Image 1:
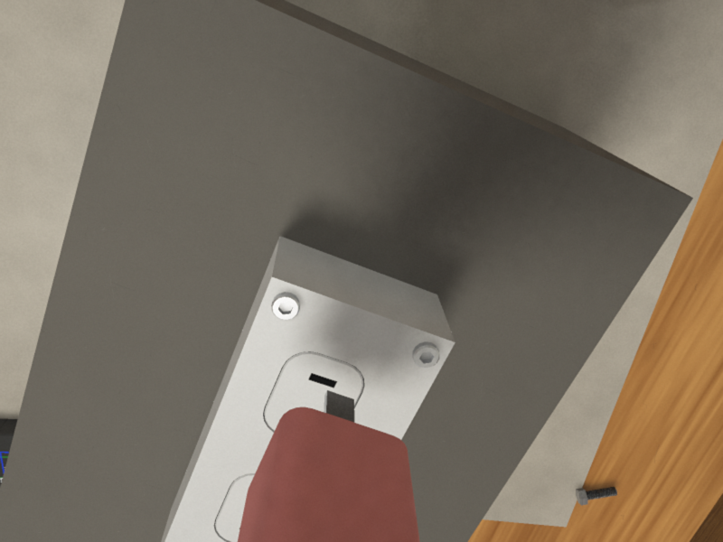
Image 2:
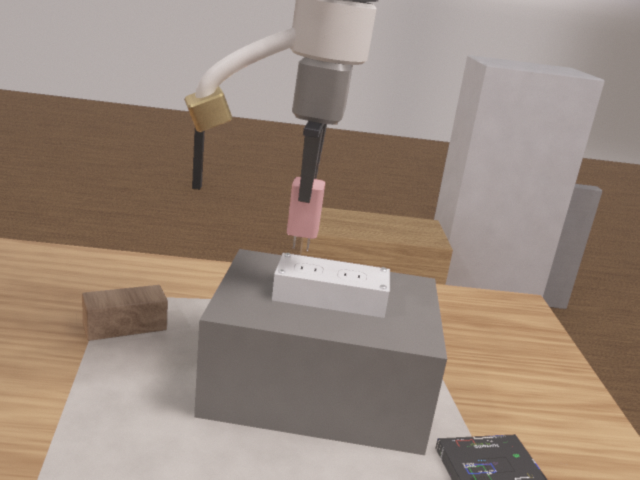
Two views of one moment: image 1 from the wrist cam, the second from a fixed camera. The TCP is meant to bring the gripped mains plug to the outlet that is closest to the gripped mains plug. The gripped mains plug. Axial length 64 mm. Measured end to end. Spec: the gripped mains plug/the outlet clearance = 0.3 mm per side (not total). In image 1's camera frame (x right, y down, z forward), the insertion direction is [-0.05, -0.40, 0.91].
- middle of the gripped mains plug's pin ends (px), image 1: (328, 418)
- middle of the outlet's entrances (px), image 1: (313, 400)
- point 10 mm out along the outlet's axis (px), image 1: (312, 425)
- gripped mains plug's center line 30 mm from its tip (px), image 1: (324, 525)
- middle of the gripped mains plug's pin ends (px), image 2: (300, 248)
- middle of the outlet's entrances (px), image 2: (308, 268)
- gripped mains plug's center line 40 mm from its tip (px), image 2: (305, 208)
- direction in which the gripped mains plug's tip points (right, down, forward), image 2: [-0.13, 0.91, 0.40]
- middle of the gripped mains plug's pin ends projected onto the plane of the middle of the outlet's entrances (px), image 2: (298, 267)
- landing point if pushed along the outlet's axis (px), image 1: (328, 370)

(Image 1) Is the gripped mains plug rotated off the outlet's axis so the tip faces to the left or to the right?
right

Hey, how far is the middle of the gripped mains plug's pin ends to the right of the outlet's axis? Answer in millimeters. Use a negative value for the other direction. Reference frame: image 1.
3.6

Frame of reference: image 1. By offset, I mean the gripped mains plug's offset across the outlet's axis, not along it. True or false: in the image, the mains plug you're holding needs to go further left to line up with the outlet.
True

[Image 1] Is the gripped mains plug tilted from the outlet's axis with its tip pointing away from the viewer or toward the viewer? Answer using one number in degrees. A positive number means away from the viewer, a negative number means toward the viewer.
0

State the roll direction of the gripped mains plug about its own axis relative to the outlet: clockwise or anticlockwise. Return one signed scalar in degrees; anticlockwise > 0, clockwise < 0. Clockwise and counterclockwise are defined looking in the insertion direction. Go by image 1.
0

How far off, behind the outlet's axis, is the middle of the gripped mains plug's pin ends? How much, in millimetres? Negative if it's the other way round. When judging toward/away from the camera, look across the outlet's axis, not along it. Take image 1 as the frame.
-9.0

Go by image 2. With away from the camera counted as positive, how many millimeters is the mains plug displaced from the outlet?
0.9 mm

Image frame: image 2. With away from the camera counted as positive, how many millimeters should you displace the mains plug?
-0.9 mm
